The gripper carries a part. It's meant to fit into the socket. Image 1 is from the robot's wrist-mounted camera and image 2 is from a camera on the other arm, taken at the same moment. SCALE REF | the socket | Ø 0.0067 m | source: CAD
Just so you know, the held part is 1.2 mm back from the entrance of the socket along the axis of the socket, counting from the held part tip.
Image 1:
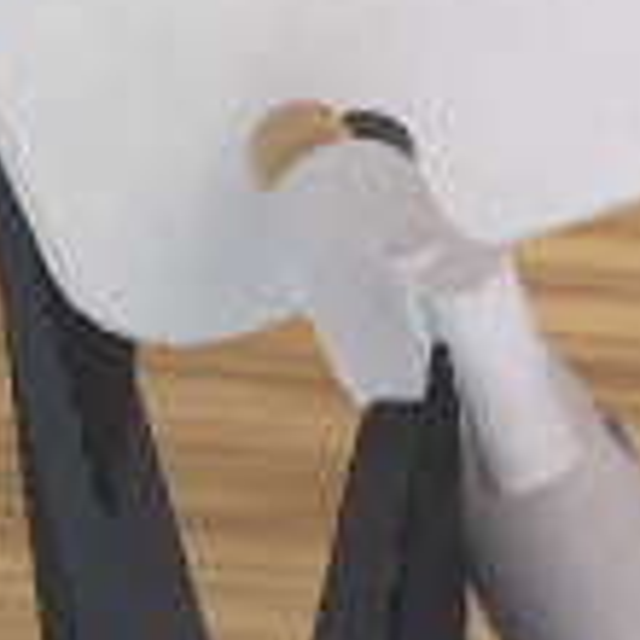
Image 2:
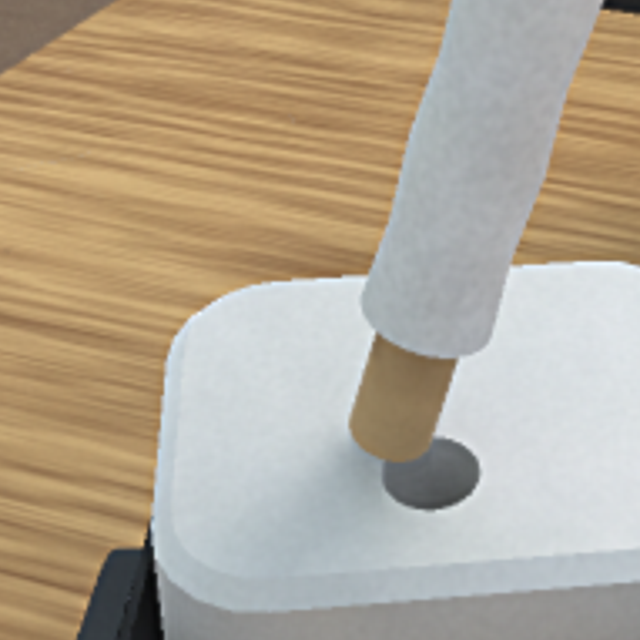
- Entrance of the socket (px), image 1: [358, 161]
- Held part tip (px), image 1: [297, 148]
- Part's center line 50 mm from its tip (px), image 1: [602, 597]
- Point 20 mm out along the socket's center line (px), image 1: [370, 377]
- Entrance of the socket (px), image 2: [431, 472]
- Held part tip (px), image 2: [389, 433]
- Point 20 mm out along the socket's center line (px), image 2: [425, 237]
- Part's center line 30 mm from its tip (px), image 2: [507, 57]
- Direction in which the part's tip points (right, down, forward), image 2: [-0.28, 0.89, 0.35]
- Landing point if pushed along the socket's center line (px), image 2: [389, 446]
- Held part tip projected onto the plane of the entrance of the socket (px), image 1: [296, 137]

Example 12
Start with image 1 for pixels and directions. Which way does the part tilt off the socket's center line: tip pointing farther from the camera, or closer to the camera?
Farther

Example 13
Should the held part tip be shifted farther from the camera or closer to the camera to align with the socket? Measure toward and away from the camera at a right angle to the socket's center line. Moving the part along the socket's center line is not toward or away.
Farther

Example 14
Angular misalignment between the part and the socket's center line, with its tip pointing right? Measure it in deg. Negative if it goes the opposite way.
-14

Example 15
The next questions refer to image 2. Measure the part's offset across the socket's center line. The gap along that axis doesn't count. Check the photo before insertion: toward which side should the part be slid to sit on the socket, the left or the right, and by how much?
The right, 2.8 mm

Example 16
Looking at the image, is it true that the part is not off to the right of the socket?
Yes
